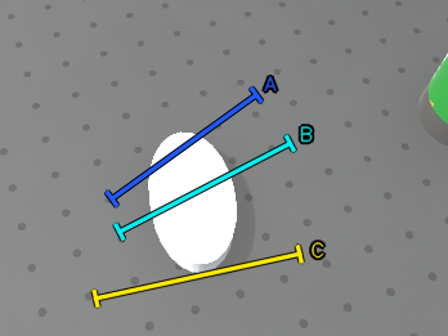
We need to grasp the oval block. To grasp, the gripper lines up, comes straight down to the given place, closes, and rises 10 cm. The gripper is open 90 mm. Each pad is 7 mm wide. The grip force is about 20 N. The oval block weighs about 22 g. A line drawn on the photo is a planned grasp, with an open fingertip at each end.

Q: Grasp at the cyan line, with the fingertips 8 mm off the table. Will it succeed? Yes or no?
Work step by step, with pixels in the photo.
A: Open fingertips: [119, 231] and [290, 143]
Way in: clear.
The fingers overlap it by 5 mm from their tips.
Width at the pads: 39 mm
Once gripped, the pads press on it about 10° from head-on.
Weight: about 22 g
Center of mass: [191, 200], 3 mm horizontally from the middle of where it's gripped
The pads can hold that.
Answer: Yes
